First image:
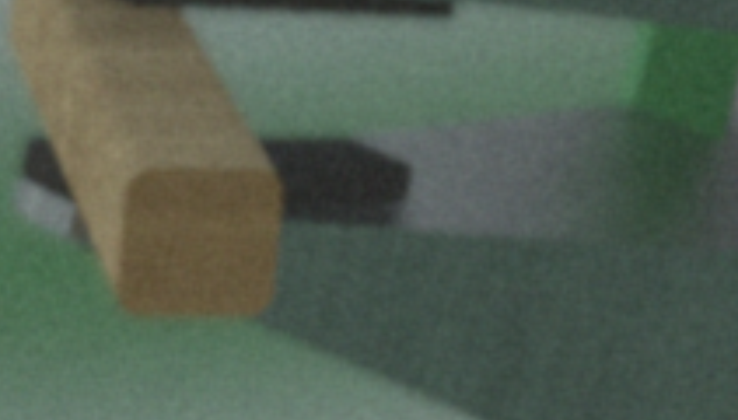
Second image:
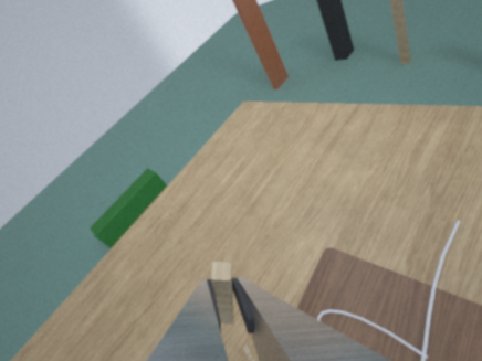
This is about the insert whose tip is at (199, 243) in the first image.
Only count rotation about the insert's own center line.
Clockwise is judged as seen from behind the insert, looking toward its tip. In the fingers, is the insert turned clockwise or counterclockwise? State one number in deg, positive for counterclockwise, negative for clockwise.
-11

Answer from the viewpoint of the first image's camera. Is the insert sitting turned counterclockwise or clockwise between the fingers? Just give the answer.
counterclockwise

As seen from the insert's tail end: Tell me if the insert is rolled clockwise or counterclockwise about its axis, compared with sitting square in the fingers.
clockwise
